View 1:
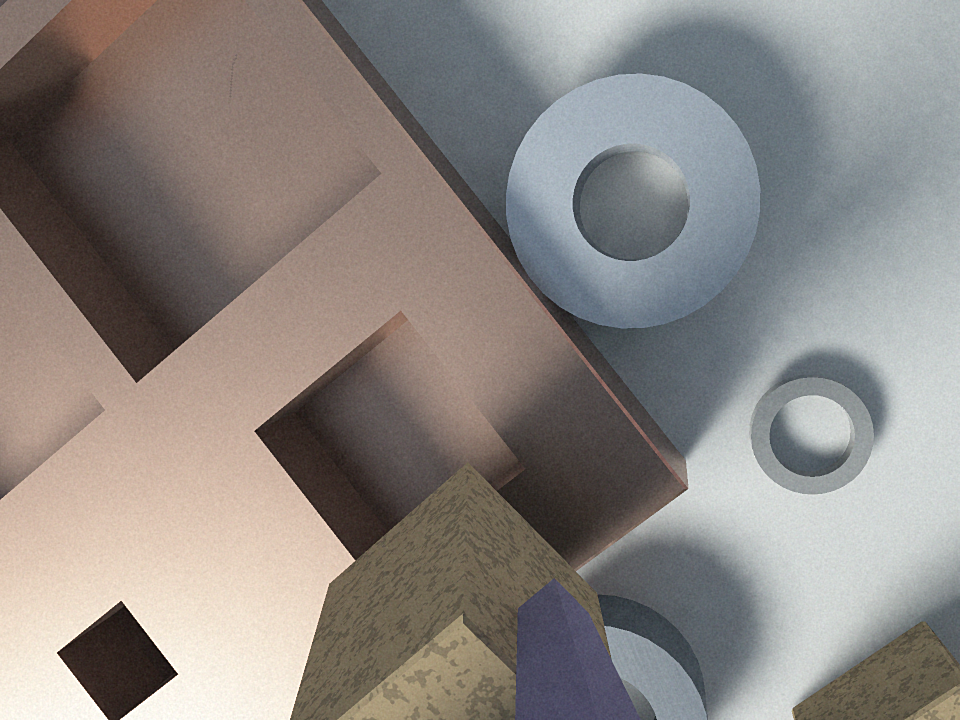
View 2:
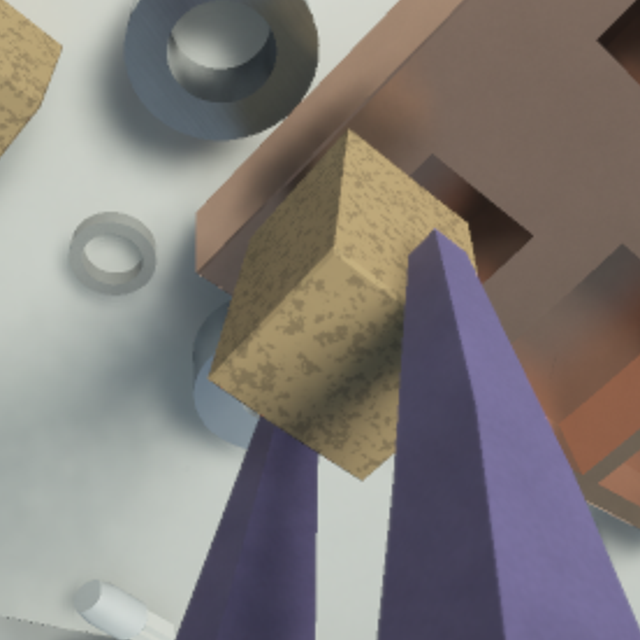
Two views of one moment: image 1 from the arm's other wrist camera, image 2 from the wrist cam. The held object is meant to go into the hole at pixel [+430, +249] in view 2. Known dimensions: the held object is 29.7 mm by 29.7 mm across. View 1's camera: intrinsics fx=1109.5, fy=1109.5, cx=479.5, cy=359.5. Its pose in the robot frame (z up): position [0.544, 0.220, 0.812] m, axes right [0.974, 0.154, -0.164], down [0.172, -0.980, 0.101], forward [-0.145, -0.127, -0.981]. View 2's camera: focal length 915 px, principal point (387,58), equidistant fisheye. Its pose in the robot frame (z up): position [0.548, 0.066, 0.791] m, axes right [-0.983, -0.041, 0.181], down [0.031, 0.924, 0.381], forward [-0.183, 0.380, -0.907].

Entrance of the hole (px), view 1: (387,449)
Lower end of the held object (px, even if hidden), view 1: (463,586)
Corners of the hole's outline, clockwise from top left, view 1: (253,430), (400,310), (525,469), (373,584)
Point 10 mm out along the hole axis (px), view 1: (371,460)
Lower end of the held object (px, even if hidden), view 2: (358,230)
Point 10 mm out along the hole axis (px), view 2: (440,275)
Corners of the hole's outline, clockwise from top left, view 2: (321,261), (432,153), (534,236), (428,333)
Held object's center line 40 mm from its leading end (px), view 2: (351,342)
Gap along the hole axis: 15 mm
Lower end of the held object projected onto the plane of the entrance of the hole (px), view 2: (347,191)
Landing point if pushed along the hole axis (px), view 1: (478,560)
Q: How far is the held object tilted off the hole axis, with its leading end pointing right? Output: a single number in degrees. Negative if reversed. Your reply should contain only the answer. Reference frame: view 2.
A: 8
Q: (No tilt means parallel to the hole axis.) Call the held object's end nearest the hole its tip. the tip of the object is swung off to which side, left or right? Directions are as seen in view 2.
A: right
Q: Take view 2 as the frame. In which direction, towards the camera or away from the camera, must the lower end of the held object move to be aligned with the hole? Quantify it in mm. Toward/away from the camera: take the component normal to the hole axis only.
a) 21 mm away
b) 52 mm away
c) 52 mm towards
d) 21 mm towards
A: a
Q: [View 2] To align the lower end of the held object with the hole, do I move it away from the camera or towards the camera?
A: Away
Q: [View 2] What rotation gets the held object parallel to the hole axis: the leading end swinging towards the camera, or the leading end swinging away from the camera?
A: Towards
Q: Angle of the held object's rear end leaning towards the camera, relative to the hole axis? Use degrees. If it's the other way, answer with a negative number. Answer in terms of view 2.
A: 11
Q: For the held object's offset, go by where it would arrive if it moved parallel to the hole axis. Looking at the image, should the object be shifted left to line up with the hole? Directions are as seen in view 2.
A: No
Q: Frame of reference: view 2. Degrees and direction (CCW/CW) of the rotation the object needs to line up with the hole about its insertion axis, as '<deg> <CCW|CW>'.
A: 3 CW
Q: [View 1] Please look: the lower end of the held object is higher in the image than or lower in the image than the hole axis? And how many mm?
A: Lower, 19 mm
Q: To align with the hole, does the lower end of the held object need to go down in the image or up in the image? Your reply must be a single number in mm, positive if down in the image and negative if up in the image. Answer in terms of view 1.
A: -19
